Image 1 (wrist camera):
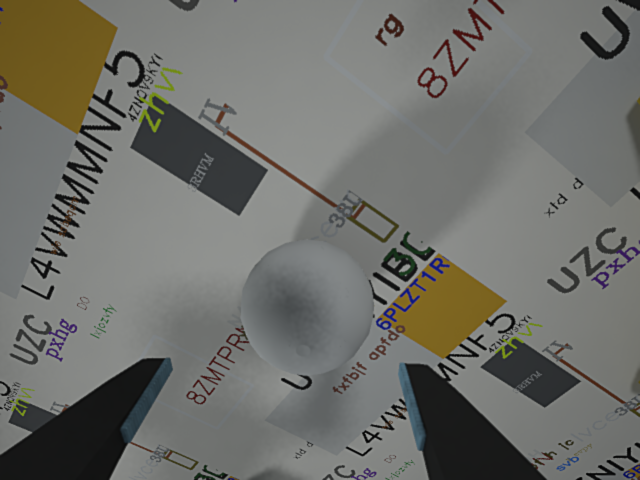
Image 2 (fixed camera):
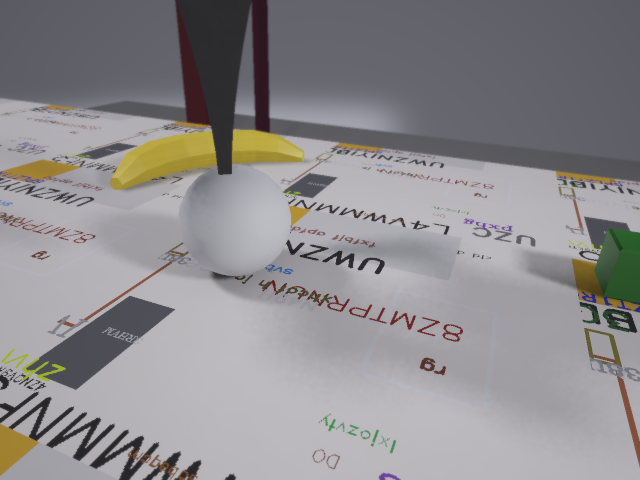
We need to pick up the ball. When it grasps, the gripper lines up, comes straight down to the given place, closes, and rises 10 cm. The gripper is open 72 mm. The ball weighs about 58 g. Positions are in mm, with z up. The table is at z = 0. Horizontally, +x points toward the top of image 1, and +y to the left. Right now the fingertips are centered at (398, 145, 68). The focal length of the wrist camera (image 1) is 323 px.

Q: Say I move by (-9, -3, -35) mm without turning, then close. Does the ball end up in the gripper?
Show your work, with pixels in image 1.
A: Open fingertips: (219, 320) and (388, 323)
Their height above the table: 34 mm
Way in: clear.
The fingers overlap it by 23 mm from their tips.
Width at the pads: 54 mm
Once gripped, the pads press on it about 15° from head-on.
Weight: about 58 g
Center of mass: (307, 304), 5 mm horizontally from the middle of where it's gripped
The pads can hold that.
Answer: Yes

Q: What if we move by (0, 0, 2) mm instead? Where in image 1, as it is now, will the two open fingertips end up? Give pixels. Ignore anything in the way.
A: (169, 367) and (399, 372)

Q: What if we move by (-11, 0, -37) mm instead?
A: (213, 320) and (379, 323)

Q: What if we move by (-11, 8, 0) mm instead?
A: (155, 388) and (372, 393)

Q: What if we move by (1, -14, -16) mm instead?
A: (229, 330) and (429, 334)

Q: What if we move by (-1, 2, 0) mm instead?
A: (165, 365) and (391, 370)

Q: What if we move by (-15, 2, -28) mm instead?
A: (203, 341) and (376, 344)

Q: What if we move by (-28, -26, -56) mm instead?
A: (281, 325) and (423, 328)
